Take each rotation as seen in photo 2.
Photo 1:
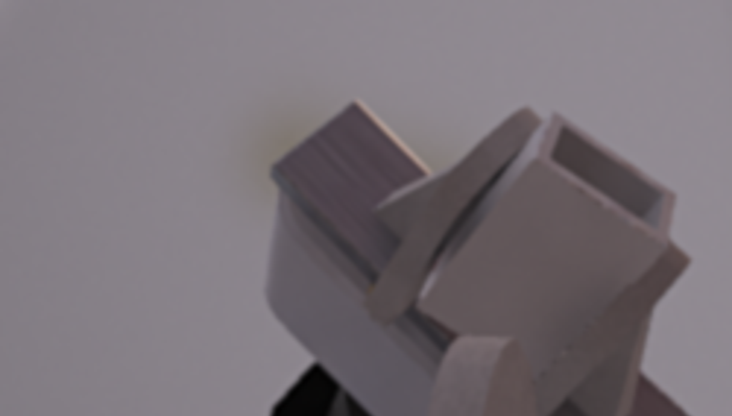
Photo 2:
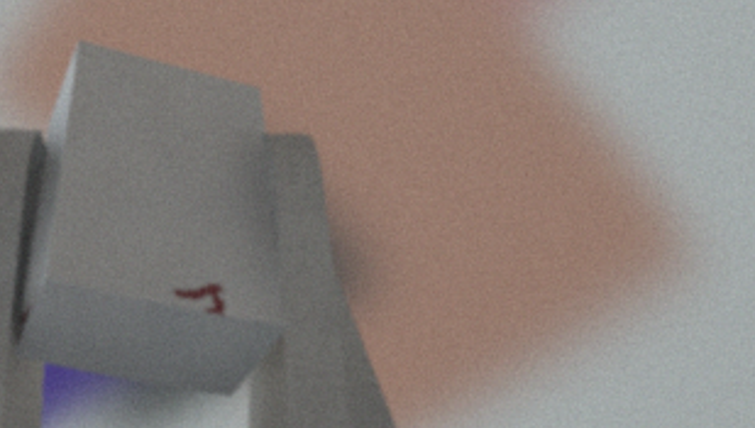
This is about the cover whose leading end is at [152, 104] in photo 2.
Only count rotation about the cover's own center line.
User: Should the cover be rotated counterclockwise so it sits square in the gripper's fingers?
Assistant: Yes
